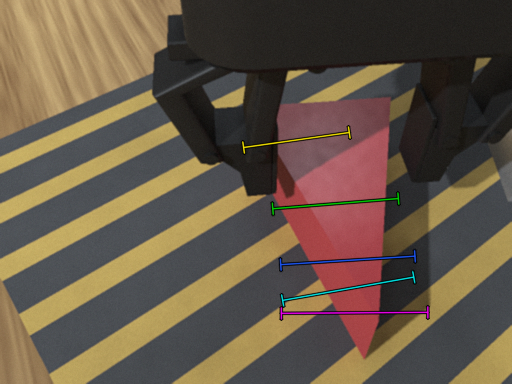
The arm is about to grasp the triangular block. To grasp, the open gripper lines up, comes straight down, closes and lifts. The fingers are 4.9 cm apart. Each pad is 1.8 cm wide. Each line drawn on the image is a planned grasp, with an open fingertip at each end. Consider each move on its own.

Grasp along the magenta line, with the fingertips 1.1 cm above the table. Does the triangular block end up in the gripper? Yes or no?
Yes

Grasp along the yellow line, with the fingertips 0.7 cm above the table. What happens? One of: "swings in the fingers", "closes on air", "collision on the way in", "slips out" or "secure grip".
collision on the way in
